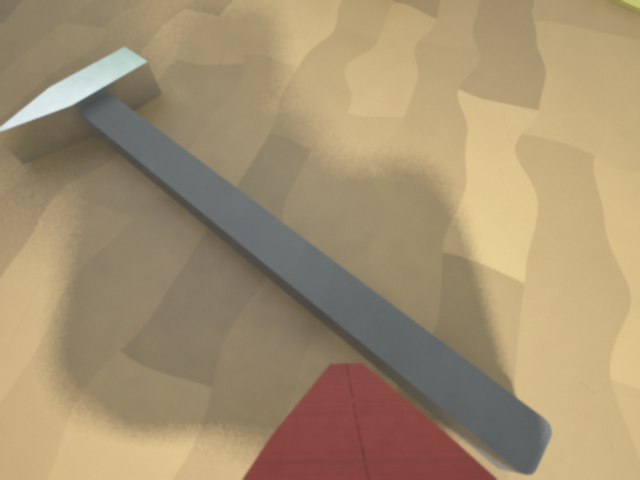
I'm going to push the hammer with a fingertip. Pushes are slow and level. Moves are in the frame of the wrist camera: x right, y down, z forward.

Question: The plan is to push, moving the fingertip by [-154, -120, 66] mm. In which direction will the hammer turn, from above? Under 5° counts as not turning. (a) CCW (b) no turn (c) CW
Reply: c
